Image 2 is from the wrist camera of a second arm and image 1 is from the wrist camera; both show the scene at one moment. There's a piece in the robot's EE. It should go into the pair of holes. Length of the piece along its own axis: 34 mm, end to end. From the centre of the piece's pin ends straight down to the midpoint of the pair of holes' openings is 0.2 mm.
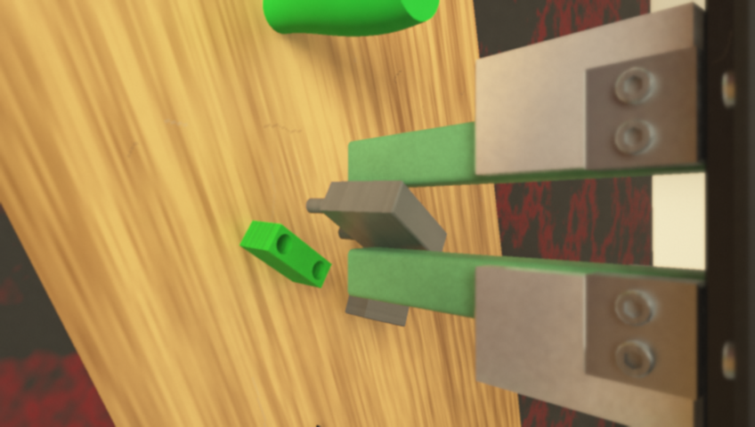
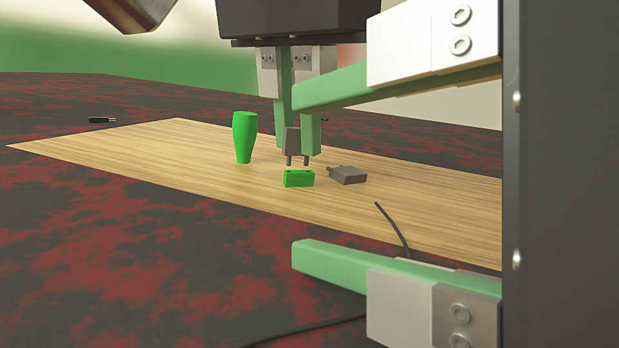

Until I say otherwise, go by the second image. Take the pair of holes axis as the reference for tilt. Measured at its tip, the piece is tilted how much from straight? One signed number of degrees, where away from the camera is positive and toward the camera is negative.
-3°
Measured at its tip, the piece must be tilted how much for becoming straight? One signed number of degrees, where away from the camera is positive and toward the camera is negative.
+3°
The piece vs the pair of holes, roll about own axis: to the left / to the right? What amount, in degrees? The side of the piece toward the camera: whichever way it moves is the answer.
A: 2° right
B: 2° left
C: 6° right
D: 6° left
A
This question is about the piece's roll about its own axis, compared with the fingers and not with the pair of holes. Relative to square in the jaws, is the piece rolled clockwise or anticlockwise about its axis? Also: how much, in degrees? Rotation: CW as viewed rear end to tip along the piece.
Clockwise, 29°
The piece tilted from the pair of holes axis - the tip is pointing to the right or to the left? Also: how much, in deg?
Right, 1°
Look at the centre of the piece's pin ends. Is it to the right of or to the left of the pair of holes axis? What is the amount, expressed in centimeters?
Left, 0.29 cm
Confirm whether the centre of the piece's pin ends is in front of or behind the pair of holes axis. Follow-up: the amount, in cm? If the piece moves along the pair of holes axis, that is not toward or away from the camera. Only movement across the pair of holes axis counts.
Behind, 1.40 cm
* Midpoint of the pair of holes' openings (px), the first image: (302, 257)
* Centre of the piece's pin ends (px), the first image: (326, 219)
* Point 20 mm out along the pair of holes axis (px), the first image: (355, 267)
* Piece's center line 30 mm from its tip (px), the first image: (410, 223)
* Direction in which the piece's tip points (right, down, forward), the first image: [-0.81, -0.03, 0.58]
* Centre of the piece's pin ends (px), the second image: (297, 165)
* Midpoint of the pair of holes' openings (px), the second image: (299, 171)
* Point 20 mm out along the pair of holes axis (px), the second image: (302, 148)
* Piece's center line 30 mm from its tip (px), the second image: (300, 132)
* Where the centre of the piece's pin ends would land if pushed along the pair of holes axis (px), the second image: (297, 166)
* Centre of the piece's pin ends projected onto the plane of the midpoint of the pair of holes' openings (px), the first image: (325, 219)
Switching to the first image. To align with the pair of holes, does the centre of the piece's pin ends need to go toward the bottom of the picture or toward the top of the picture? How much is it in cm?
Down, 1.22 cm
